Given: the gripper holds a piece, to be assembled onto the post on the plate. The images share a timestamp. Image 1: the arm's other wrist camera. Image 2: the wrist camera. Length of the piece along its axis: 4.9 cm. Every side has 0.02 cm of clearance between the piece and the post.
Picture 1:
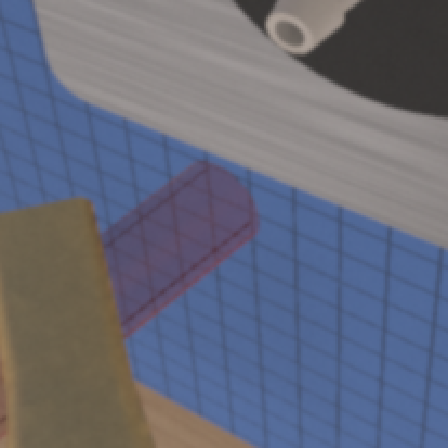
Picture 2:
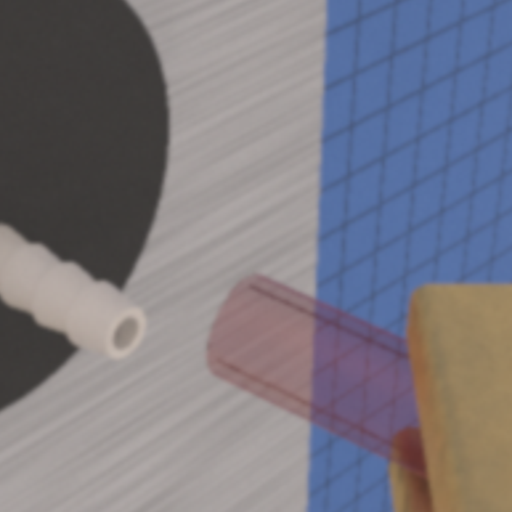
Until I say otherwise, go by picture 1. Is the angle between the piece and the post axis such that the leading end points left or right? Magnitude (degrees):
right, 11 degrees
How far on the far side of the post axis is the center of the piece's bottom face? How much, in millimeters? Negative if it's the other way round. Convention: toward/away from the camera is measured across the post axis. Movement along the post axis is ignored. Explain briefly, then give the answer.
Picture 1: leading end at (224, 198), post at (289, 33)
Picture 2: leading end at (235, 324), post at (125, 333)
Let g be the gap along the axis, d the offset away from picture 1's camera, and s the offset to the right in picture 1
s ≈ 6.5 mm
In picture 1 it looks 19.5 mm out along the axis: 0.8 g + 0.6 d - 0.01 s = 19.5
In picture 2 it looks -6.3 mm across the axis (down is positive): -0.95 d + 0.32 s = -6.3
Solving: g = 17.8 mm, d = 8.8 mm
Answer: 8.8
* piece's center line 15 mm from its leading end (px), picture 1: (134, 269)
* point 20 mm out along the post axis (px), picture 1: (195, 145)
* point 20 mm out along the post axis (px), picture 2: (260, 411)
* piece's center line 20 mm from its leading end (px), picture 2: (411, 406)
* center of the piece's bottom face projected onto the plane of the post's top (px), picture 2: (112, 256)
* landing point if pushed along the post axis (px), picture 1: (304, 100)
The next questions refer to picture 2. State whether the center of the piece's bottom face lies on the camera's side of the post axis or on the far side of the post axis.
camera's side
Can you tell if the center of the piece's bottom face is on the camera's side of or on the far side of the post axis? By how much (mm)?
camera's side, 8.8 mm
